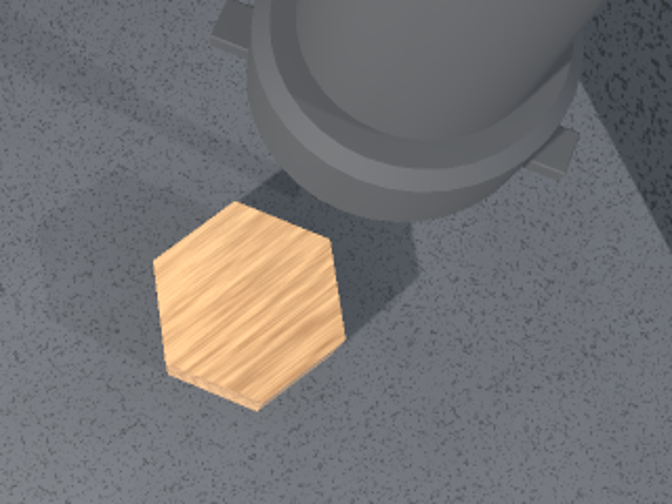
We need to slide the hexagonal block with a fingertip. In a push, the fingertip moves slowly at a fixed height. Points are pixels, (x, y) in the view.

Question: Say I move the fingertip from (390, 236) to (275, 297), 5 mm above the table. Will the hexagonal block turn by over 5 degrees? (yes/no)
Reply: no
